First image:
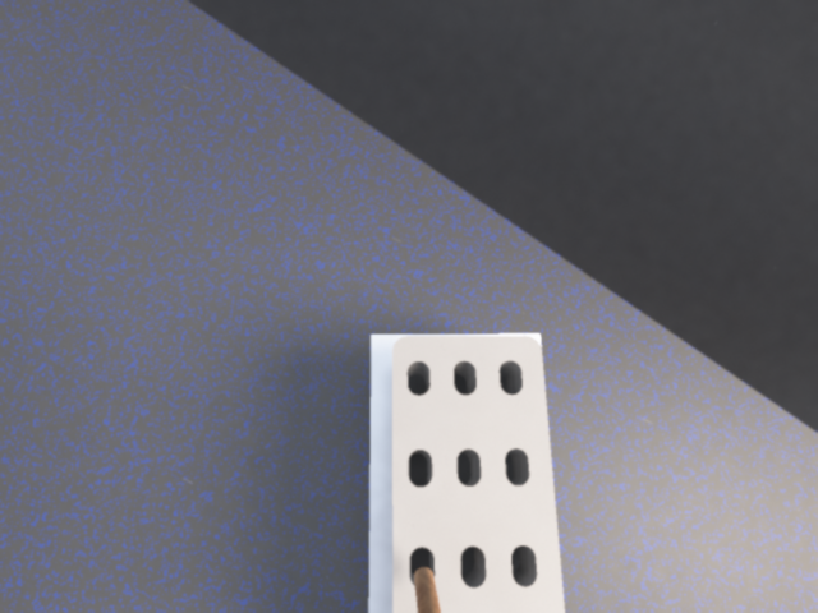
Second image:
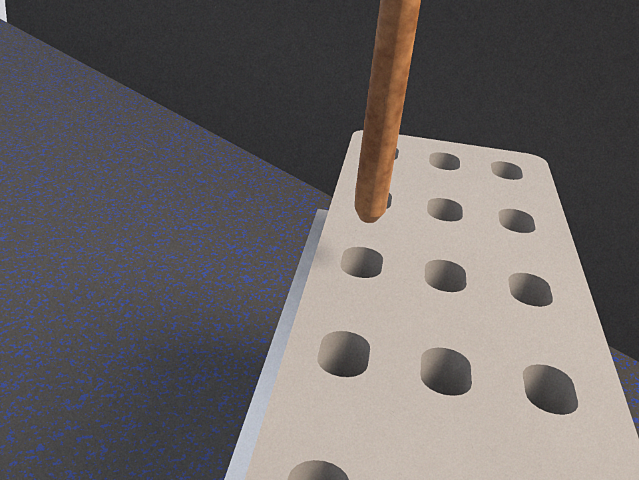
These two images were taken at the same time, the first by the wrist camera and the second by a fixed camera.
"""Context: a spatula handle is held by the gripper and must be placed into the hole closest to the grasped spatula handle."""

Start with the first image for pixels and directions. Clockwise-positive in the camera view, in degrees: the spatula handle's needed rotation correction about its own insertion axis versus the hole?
5.4°
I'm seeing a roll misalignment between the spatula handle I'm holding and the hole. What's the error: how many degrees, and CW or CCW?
5.4° CCW
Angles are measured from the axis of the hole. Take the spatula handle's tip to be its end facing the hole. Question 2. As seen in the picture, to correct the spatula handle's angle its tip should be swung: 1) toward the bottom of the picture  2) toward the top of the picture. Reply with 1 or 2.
1
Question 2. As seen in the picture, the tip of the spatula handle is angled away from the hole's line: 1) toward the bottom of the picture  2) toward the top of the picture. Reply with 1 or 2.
2
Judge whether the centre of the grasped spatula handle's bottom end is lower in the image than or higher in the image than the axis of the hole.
Lower
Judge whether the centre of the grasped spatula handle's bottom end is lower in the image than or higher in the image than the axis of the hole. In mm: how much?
Lower, 3 mm
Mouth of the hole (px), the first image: [422, 567]
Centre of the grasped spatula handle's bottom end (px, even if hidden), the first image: [424, 581]
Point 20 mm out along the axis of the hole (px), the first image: [424, 575]
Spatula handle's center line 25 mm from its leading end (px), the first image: [428, 608]
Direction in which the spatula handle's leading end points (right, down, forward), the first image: [-0.03, 0.11, 0.99]
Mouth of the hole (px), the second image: [361, 261]
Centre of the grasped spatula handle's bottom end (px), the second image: [368, 213]
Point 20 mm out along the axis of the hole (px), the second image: [372, 193]
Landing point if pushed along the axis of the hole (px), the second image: [360, 266]
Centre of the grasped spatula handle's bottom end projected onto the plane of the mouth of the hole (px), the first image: [422, 574]
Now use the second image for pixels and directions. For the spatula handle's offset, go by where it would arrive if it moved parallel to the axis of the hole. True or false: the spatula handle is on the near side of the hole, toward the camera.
True
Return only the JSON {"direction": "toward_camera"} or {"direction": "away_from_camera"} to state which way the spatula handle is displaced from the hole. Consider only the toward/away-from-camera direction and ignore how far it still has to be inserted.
{"direction": "toward_camera"}
